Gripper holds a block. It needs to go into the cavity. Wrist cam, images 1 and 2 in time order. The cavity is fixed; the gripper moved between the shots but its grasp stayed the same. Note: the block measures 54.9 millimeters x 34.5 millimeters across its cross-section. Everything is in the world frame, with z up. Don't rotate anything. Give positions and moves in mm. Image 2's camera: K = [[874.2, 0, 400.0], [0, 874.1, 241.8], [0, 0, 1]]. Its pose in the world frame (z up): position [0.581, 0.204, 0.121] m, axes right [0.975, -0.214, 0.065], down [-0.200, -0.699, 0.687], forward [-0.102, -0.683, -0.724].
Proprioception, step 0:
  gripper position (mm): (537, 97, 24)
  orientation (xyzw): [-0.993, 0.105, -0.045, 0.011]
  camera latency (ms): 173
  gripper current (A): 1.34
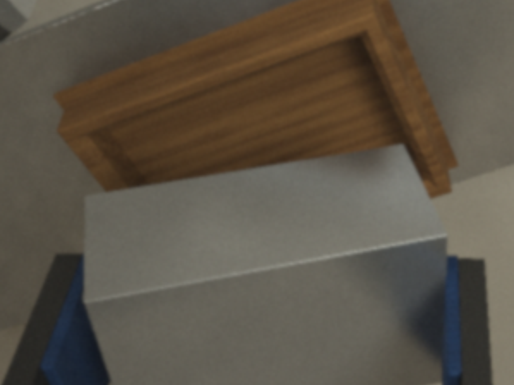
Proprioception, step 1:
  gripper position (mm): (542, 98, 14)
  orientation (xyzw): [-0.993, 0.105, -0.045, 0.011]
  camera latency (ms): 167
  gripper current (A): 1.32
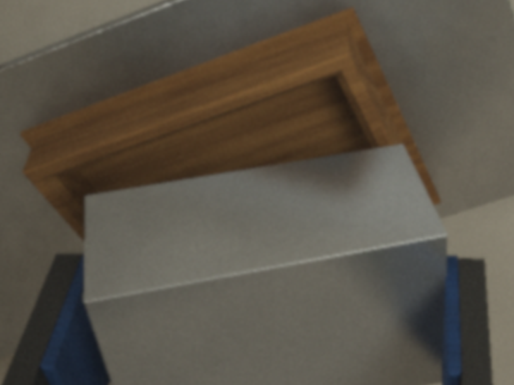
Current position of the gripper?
(542, 98, 14)
